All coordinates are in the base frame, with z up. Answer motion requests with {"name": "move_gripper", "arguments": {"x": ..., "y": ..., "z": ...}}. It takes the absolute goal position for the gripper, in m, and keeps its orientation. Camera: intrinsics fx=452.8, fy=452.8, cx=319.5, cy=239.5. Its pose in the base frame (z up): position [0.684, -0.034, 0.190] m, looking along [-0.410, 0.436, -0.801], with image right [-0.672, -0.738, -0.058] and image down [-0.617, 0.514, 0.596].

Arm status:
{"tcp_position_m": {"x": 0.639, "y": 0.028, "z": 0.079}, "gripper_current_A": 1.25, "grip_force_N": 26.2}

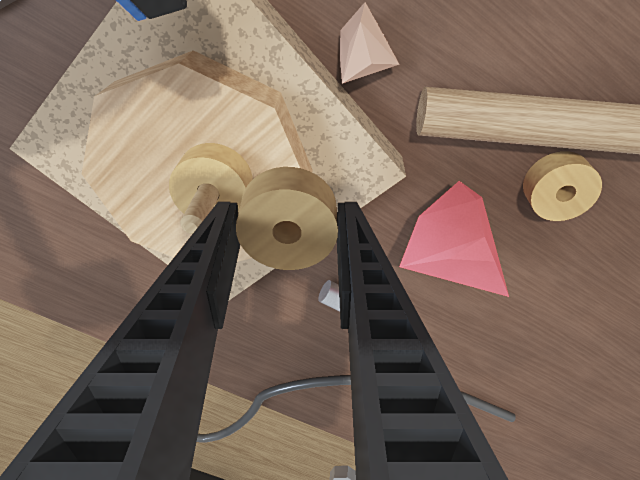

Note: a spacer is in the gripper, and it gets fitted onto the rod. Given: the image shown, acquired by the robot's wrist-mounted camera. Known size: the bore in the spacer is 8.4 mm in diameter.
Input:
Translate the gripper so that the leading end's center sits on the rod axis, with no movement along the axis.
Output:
{"name": "move_gripper", "arguments": {"x": 0.653, "y": 0.060, "z": 0.079}}
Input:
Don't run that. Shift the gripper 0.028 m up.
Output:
{"name": "move_gripper", "arguments": {"x": 0.639, "y": 0.028, "z": 0.107}}
